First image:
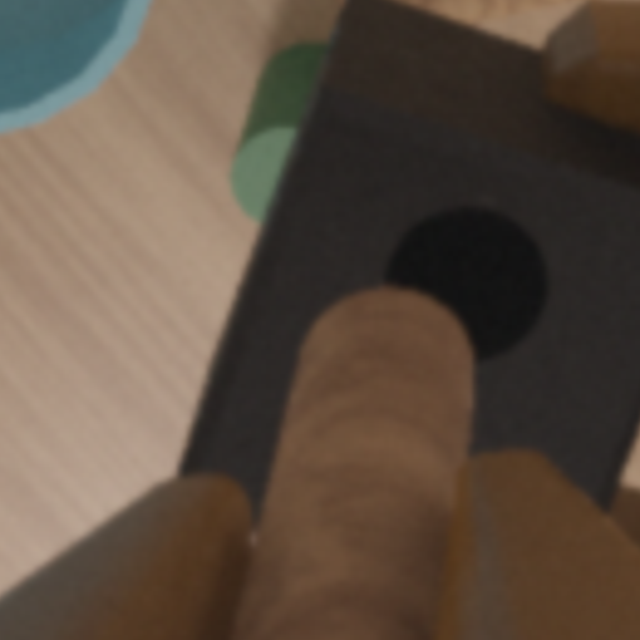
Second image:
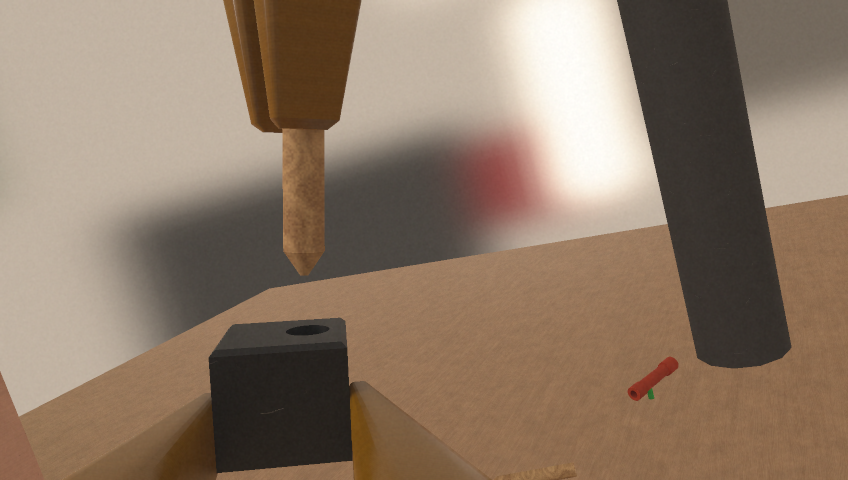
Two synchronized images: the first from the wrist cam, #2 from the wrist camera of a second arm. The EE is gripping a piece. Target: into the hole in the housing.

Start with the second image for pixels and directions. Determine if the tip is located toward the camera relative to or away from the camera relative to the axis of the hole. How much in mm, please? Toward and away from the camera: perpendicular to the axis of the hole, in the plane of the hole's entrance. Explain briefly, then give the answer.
The second image: tip at (304, 275), hole at (307, 330)
The first image: tip at (391, 340), hole at (466, 285)
Let g be the gap along the axis, d the offset away from the second image's camera, and s the offset to the right in the second image
s ≈ -0.1 mm
In the second image it looks 12.2 mm out along the axis: 0.97 g + 0.23 d = 12.2
In the first image it looks -3.7 mm across the axis (right is positive): -0.98 d + 0.2 s = -3.7
Solving: g = 11.7 mm, d = 3.8 mm
=> 3.8 mm away

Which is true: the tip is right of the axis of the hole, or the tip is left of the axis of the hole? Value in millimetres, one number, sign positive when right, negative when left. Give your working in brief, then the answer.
Tip at (304, 275), hole at (307, 330)
Gap along the axis ≈ 11.6 mm
Pushed straight in, it lands at (307, 326)
Its miss has a component of 0.5 px left
Scale that way ≈ 4.58 px/mm
Offset = 0.5 / 4.58 = 0.1 mm
=> -0.1

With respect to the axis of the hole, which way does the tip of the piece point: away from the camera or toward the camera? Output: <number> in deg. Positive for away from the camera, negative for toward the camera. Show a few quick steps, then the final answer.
If it were straight, the piece would be seen about 81° from end-on
It's seen about 82° from end-on
Its tail end leans 82 - 81 = 1° away from the camera, so its tip points toward the camera
=> -1

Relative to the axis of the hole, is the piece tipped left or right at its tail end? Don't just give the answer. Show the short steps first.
Tip at (304, 275)
30 mm back along its center line: (303, 139)
If it were straight, that would be at (296, 139)
The difference has a component of 6.6 px right
At about 4.65 px/mm, that's 6.6 / 4.65 = 1.4 mm
Its tail end leans asin(1.4 / 30) = 3° that way, so its tip points left
=> Right
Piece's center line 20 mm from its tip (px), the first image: (371, 468)
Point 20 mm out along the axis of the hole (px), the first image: (454, 414)
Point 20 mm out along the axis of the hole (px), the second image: (302, 239)
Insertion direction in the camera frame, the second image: [0.03, 0.99, 0.10]
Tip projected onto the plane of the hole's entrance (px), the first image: (402, 269)
